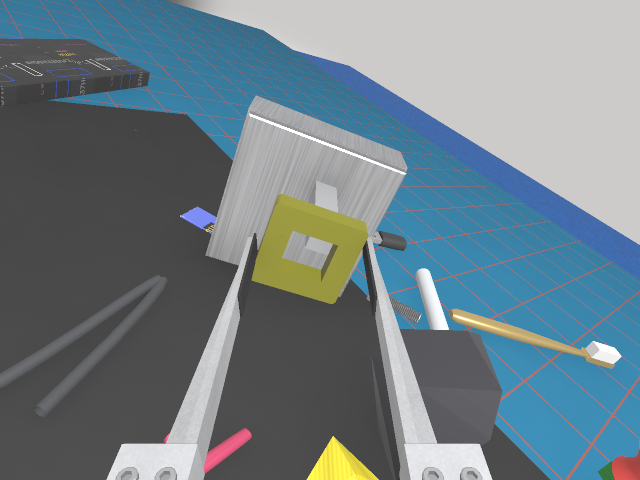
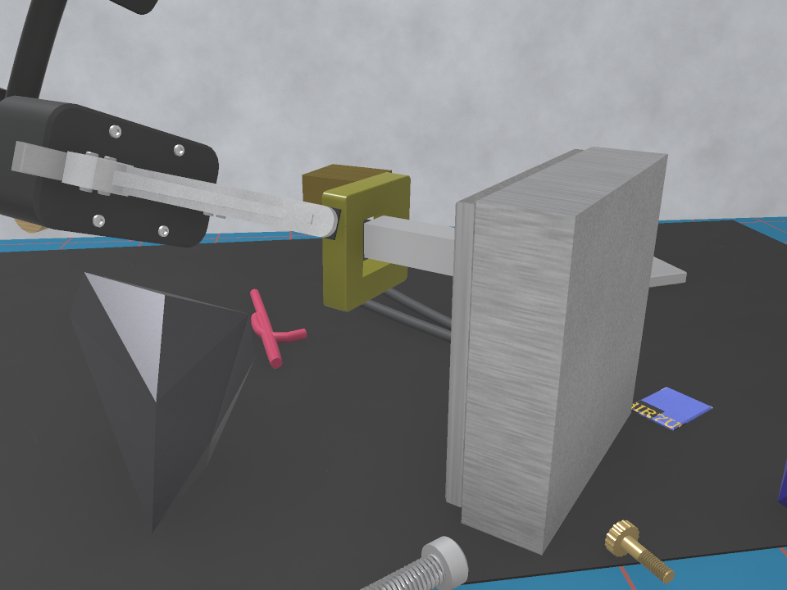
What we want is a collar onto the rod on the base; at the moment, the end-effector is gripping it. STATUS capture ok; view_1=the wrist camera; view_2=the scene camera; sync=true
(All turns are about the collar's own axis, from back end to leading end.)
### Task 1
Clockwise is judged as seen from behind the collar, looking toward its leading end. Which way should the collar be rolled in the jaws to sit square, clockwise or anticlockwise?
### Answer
anticlockwise

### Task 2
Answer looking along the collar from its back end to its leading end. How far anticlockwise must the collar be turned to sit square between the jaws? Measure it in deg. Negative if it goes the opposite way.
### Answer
20.7
